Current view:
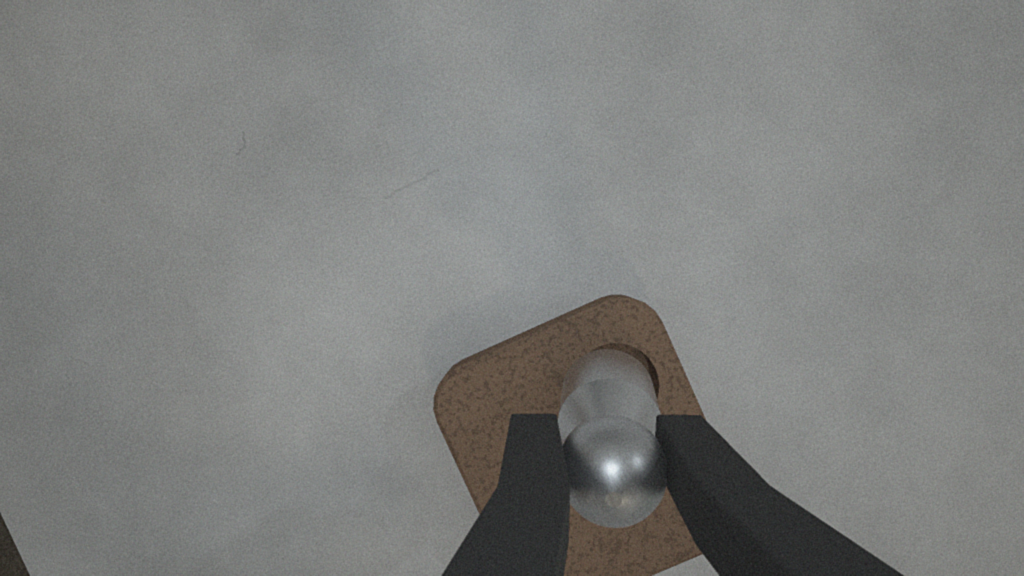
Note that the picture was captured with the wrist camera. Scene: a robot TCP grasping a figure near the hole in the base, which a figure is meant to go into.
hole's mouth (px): (615, 386)
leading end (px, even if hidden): (607, 391)
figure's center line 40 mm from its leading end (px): (612, 471)
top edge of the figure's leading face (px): (607, 350)
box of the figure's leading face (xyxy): [564, 350, 651, 431]
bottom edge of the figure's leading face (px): (606, 431)
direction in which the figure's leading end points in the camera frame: [0.14, -0.21, 0.97]
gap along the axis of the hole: 7 mm
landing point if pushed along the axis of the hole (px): (604, 385)
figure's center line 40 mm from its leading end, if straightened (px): (636, 439)
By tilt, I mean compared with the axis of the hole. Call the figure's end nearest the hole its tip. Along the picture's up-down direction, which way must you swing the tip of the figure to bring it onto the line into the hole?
Downward
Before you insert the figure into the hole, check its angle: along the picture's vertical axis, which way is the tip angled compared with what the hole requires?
Up
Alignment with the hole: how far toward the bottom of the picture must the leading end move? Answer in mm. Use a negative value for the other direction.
0
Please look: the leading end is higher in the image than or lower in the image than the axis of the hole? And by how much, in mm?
0 mm
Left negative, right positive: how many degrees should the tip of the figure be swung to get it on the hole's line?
-7°
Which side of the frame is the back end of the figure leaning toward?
Left
